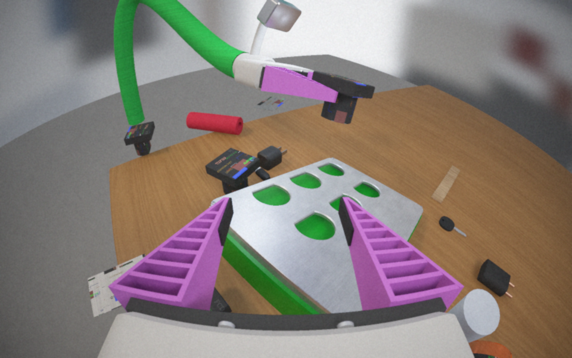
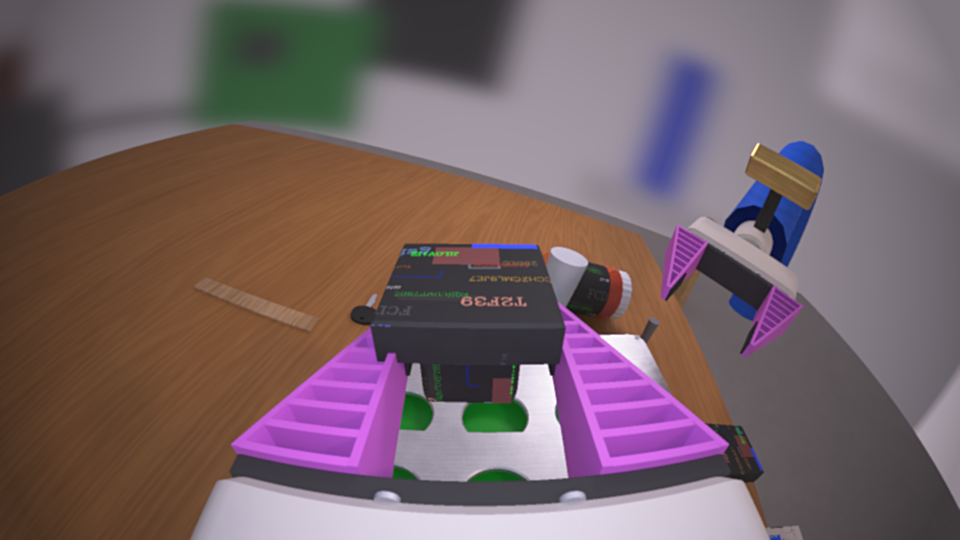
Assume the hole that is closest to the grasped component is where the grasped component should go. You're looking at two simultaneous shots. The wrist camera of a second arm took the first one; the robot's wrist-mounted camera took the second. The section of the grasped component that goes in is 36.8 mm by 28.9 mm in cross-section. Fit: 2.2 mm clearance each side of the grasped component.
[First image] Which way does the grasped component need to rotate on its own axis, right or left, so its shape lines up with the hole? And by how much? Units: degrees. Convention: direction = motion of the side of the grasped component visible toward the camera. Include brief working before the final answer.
Across its leading end, its midline runs from [325, 113] to [345, 122]
Matched to the hole, that would run from [325, 113] to [345, 122]
So it's rolled about 0°
Answer: 0 deg
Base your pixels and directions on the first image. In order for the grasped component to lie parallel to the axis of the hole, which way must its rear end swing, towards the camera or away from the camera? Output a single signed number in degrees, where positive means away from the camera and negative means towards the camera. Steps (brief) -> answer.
If it were straight, the grasped component would be seen about 78° from end-on
It's seen about 78° from end-on
Its rear end leans 78 - 78 = 0°
Answer: 0
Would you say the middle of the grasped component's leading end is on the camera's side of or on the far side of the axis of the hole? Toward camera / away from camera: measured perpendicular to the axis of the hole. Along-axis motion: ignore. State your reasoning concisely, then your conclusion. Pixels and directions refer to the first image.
The first image: leading end at [335, 118], hole at [305, 179]
The second image: leading end at [470, 382], hole at [497, 499]
Let g be the gap along the axis, d the offset away from the first image's camera, and s the offset to the right in the first image
s ≈ 14.5 mm
In the first image it looks 75.2 mm out along the axis: 0.88 g + 0.47 d - 0.01 s = 75.2
In the second image it looks -15.0 mm across the axis (right is positive): -0.8 d - 0.59 s = -15.0
Solving: g = 81.3 mm, d = 8.1 mm
Answer: Far side
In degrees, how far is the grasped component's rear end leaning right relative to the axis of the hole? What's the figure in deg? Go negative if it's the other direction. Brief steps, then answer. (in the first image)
Leading end at [335, 118]
30 mm back along its center line: [342, 92]
If it were straight, that would be at [342, 92]
The difference has a component of 0.0 px left
At about 0.91 px/mm, that's 0.0 / 0.91 = 0.0 mm
Its rear end leans asin(0.0 / 30) = 0° that way
Answer: 0
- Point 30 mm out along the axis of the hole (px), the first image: [311, 157]
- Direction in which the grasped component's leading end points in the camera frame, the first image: [-0.19, 0.85, 0.49]
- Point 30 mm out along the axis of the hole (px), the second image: [500, 471]
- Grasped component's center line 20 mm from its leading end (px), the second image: [470, 342]
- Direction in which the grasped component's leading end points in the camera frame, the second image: [-0.01, 0.88, 0.47]
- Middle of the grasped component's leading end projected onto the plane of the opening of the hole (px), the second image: [471, 485]
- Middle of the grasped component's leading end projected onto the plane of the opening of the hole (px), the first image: [317, 179]
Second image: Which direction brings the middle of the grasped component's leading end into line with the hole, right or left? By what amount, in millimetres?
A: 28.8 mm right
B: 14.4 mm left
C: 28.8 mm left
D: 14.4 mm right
D
